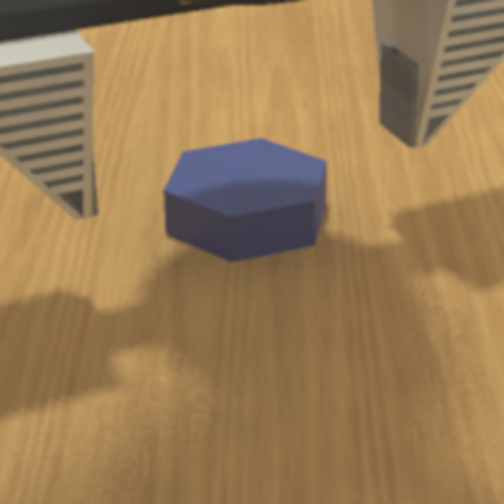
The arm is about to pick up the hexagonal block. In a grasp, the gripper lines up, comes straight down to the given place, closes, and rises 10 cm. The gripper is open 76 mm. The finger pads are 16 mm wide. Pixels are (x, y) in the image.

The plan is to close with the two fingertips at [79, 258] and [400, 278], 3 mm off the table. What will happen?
A finger catches its edge, and pushes it aside.
